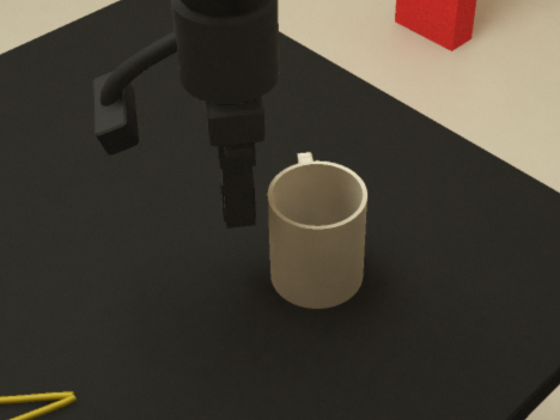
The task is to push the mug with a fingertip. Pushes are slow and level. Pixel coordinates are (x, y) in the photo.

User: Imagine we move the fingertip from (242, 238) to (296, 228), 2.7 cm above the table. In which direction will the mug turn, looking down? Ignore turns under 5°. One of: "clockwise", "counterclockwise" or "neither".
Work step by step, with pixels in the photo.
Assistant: In the photo, it goes mostly right.
The center of mass is at (315, 235). Projected to the push's height, it's at (315, 246).
The push's line passes above the center of mass.
Pushing right, above the center of mass, turns it clockwise.
Answer: clockwise
